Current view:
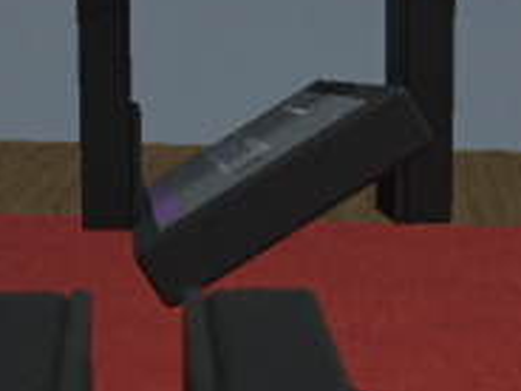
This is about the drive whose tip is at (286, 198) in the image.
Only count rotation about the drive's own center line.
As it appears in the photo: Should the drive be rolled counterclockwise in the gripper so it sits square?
No

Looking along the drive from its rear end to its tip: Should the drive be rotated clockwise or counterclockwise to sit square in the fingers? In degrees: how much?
Counterclockwise, 31°

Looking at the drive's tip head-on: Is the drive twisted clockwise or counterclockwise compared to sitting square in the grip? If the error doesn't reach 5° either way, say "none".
Counterclockwise
